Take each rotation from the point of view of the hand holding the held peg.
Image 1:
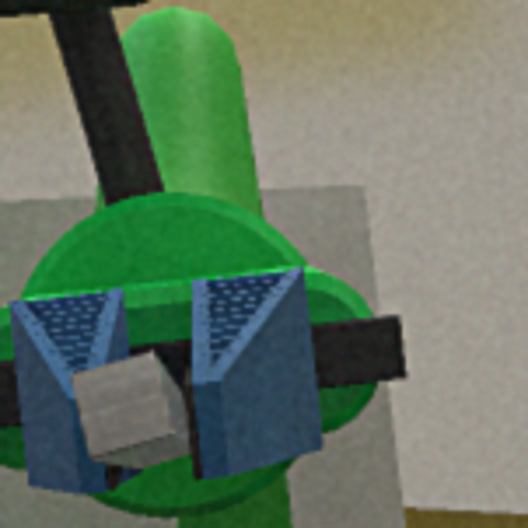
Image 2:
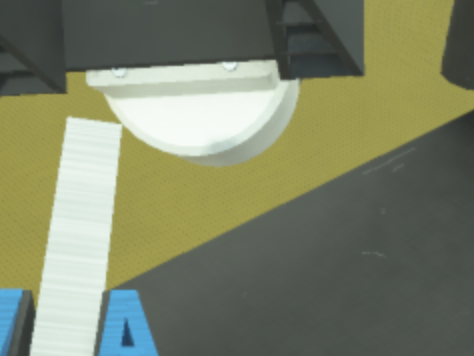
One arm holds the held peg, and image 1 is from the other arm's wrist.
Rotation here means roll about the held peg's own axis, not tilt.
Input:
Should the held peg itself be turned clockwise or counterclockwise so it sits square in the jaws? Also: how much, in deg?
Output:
9 degrees counterclockwise
